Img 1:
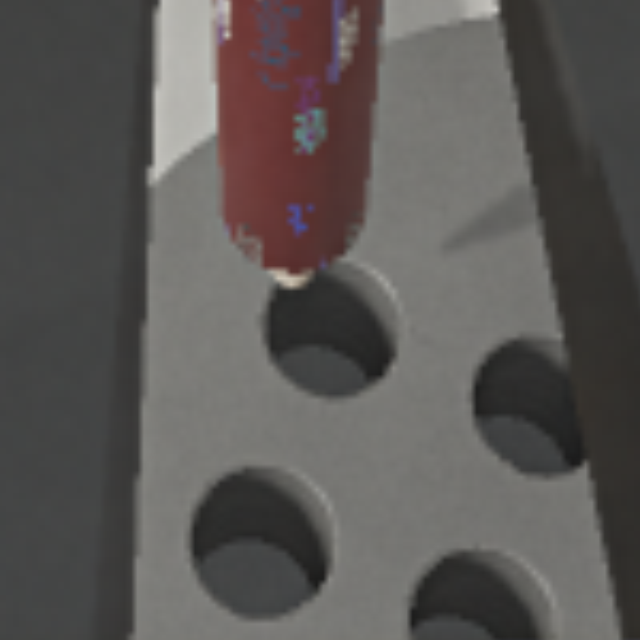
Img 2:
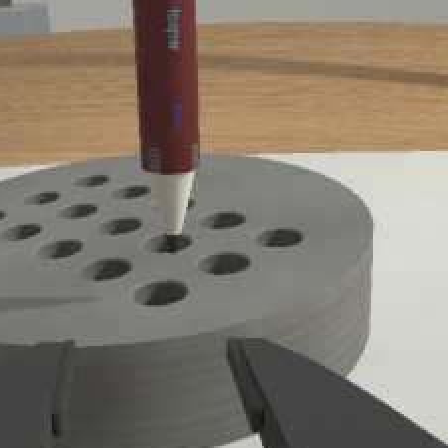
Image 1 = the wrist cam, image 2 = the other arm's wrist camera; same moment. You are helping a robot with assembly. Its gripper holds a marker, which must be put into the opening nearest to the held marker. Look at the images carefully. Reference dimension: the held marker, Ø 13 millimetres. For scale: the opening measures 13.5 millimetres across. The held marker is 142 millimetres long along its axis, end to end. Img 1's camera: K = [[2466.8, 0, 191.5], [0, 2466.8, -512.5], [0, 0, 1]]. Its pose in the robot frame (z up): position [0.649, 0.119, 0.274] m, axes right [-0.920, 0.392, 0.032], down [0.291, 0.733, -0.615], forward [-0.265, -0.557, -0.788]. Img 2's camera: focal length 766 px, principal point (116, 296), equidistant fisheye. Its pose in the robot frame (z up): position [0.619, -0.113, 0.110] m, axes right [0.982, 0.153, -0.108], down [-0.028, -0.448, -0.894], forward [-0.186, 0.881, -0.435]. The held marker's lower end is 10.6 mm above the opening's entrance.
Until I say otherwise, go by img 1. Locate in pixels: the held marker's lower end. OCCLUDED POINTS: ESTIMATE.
(291, 286)
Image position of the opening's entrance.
(333, 325)
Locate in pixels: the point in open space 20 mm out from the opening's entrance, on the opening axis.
(349, 250)
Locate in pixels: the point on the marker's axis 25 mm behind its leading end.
(294, 183)
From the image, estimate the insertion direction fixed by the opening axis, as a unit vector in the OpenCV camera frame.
[-0.03, 0.62, 0.79]
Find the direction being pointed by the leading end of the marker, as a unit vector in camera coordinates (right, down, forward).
[0.02, 0.61, 0.79]
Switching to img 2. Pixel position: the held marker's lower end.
(173, 252)
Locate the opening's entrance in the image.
(159, 291)
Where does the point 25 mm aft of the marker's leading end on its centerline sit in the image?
(169, 147)
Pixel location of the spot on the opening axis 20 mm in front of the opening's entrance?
(151, 212)
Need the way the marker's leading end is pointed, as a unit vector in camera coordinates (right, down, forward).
[0.06, 0.89, 0.46]
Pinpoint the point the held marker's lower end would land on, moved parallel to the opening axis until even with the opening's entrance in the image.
(177, 294)
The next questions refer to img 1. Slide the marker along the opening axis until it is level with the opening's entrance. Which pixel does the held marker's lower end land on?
(285, 324)
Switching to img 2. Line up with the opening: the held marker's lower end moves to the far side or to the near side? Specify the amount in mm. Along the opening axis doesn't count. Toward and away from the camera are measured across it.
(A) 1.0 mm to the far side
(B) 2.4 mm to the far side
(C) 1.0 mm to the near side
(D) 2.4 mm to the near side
B
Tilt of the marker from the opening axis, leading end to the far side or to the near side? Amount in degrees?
1.5 degrees to the far side
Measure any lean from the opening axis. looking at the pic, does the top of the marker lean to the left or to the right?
right
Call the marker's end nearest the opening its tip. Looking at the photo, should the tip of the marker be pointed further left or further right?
It should be pointed further right.
